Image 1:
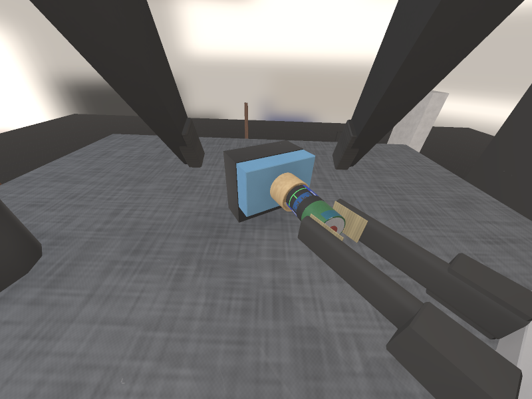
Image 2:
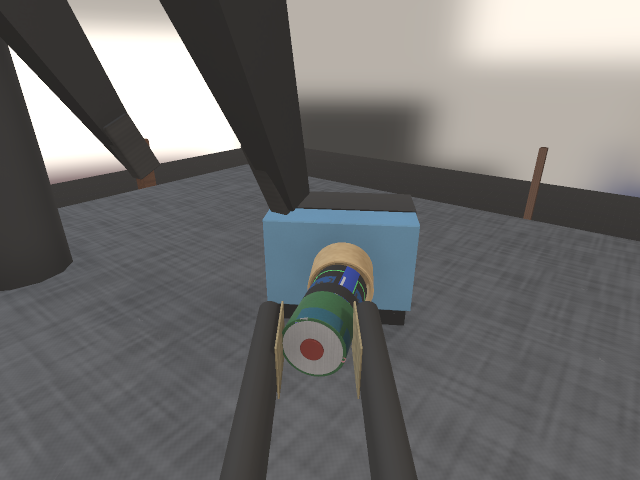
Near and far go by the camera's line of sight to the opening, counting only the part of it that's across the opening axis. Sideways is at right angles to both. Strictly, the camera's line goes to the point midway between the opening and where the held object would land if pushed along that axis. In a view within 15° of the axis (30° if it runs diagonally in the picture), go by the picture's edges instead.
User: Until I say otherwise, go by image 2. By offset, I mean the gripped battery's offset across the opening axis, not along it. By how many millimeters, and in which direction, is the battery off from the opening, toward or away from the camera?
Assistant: 2.1 mm toward the camera
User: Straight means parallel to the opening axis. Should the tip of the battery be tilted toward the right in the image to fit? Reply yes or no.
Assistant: no
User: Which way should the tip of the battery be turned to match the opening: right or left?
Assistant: Left
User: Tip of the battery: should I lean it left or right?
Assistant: Left.
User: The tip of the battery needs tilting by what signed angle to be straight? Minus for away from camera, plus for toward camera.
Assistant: +2°
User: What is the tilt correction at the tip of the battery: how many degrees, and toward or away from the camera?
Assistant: 2° toward the camera
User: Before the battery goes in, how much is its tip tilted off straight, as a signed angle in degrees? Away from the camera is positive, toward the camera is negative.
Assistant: +2°
